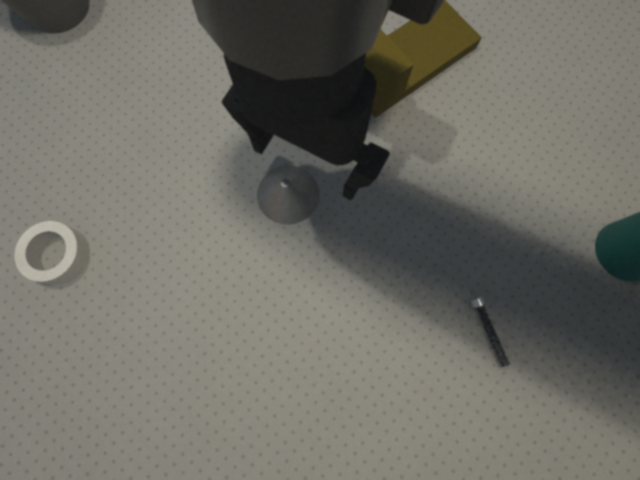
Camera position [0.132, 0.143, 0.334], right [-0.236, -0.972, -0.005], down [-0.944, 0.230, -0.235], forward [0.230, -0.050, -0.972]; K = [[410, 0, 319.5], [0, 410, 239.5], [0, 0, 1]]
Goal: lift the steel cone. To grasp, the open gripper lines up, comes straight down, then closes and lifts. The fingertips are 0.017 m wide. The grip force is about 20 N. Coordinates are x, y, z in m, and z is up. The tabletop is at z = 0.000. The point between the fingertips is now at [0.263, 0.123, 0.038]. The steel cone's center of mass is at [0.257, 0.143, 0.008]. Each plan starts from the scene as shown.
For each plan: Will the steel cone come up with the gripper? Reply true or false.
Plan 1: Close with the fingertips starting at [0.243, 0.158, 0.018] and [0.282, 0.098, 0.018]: false
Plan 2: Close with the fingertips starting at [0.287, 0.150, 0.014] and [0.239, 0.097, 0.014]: false
